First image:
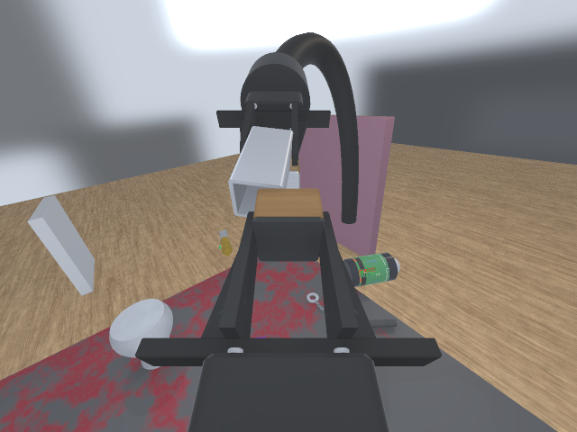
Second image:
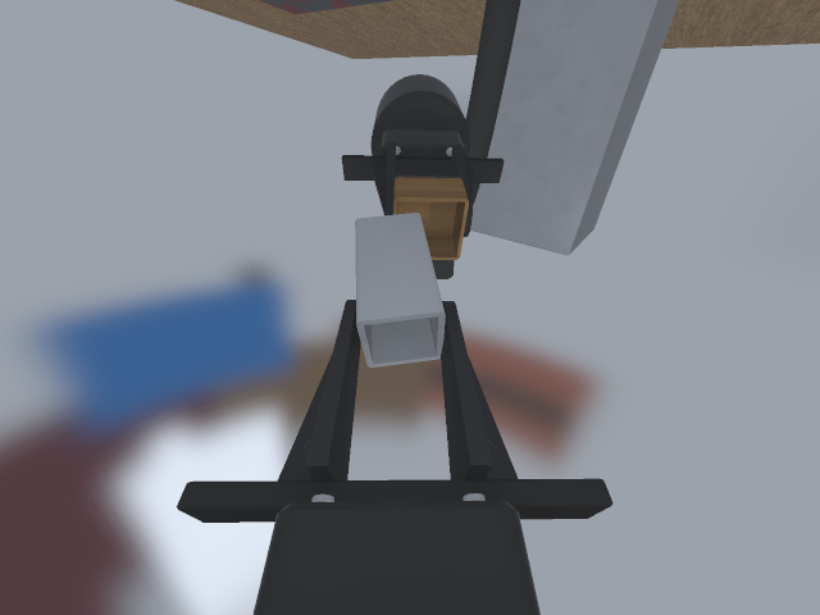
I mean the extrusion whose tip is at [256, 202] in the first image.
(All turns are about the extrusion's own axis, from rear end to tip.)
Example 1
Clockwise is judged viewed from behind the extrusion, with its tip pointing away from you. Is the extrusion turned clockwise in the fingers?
no
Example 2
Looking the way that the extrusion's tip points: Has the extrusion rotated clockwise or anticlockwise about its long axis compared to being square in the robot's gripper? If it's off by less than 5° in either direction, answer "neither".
neither
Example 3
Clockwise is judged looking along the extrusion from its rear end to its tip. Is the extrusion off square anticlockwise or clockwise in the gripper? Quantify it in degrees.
anticlockwise, 4°
